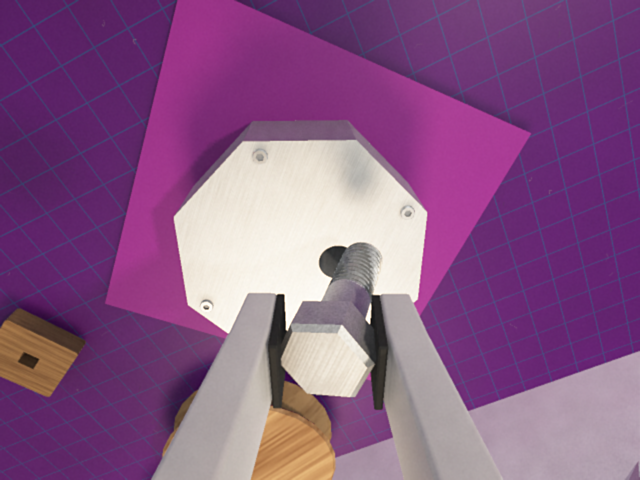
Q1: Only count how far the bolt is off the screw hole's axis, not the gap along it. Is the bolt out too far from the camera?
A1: No

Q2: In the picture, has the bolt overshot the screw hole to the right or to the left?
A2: It has overshot to the right.

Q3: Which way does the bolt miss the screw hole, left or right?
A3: right

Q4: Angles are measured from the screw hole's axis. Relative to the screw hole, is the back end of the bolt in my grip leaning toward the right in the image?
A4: No
